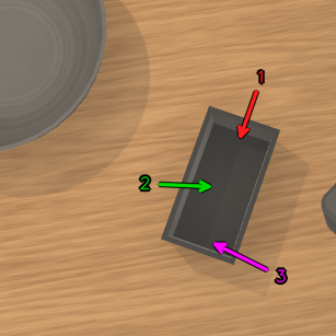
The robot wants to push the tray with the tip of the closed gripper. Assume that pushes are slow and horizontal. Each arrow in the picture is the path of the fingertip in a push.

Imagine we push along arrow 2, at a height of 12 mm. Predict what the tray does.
It slides along with almost no turn.
